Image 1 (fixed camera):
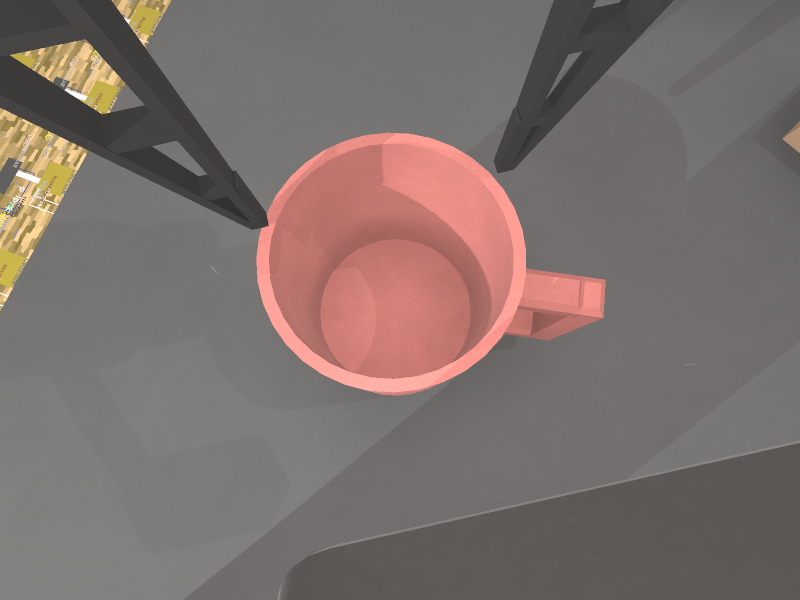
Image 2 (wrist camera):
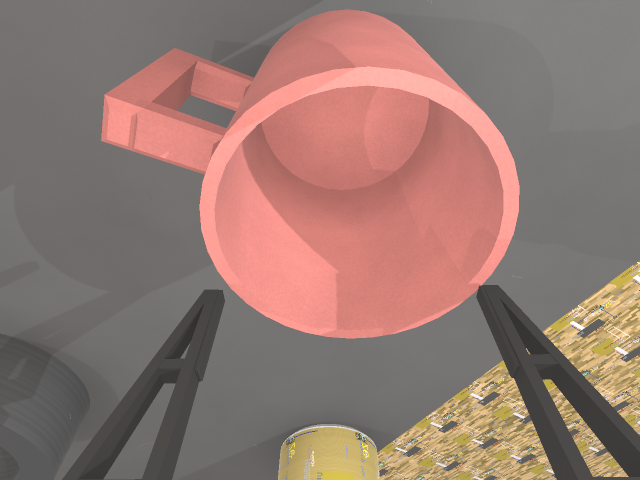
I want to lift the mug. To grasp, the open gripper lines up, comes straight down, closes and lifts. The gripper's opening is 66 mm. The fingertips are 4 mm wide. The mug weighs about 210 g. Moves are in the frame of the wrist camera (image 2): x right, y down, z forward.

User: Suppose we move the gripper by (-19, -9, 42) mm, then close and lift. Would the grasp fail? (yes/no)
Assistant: yes

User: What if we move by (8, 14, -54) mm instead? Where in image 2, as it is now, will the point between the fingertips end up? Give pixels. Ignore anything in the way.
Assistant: (440, 452)

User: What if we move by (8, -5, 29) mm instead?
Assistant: (367, 265)

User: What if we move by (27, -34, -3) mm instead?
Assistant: (457, 162)

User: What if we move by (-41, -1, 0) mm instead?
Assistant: (190, 289)

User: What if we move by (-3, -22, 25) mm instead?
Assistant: (336, 215)

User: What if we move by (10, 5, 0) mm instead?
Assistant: (389, 313)

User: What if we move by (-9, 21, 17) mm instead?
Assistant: (316, 356)

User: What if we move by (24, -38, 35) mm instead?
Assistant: (412, 169)
